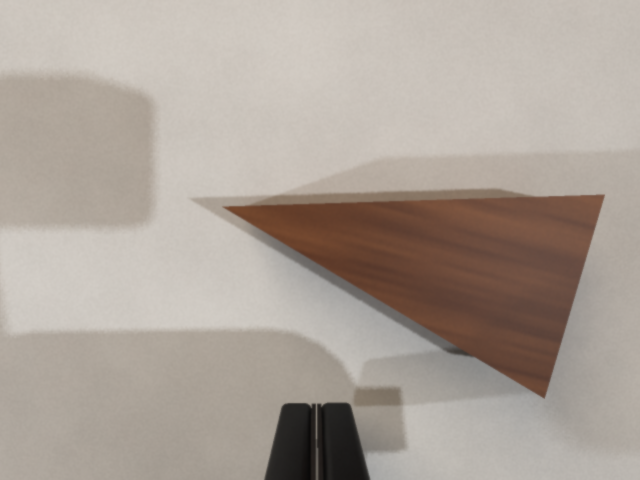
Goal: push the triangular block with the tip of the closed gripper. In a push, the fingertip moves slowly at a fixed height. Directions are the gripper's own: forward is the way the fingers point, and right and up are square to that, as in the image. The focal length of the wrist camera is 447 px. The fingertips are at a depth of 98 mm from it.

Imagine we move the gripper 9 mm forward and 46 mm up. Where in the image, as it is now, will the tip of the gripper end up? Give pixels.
(312, 209)

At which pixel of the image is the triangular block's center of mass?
(441, 261)

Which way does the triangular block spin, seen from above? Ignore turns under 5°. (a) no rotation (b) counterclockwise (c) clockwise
c

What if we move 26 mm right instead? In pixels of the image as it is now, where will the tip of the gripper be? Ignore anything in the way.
(433, 422)

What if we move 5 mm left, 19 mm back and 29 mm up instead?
(282, 349)
